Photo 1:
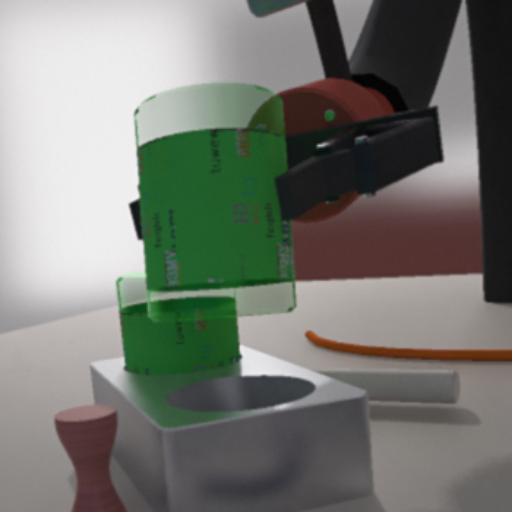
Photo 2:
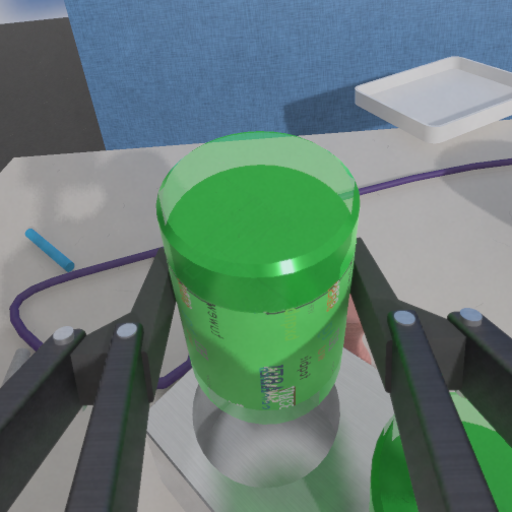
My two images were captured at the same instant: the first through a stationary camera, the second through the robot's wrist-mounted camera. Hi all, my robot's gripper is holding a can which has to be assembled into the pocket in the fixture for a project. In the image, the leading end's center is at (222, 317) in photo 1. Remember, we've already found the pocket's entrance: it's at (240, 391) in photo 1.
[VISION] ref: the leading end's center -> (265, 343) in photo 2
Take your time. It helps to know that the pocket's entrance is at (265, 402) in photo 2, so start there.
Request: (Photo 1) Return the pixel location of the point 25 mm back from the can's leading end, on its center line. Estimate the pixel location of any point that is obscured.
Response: (217, 248)
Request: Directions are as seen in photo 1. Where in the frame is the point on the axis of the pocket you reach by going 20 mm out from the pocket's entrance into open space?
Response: (235, 339)
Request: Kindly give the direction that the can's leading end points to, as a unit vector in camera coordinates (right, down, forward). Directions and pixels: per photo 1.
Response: [0.07, 1.00, 0.03]
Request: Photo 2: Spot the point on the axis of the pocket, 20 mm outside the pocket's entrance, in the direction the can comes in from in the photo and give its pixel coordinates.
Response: (260, 368)
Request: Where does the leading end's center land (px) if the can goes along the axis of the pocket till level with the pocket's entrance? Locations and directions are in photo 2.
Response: (271, 393)
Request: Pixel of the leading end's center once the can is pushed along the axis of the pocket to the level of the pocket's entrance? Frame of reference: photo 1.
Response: (229, 393)
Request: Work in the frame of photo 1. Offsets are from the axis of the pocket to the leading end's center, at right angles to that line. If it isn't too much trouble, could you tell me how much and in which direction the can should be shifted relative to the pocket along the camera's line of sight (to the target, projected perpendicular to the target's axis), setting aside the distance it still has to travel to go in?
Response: 1.8 mm away from the camera
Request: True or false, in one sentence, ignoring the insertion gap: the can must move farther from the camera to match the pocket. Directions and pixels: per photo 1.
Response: True, it must move farther from the camera.
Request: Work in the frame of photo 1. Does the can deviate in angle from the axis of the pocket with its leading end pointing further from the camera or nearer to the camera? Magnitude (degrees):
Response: Nearer, 8.1°
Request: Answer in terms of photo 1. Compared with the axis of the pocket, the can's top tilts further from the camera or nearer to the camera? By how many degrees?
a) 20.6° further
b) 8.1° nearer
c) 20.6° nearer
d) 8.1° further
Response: d
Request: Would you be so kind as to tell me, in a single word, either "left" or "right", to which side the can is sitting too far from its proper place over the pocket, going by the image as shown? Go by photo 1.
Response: left
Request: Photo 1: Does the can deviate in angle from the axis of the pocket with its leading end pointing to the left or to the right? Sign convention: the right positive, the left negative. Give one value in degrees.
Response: -1.0
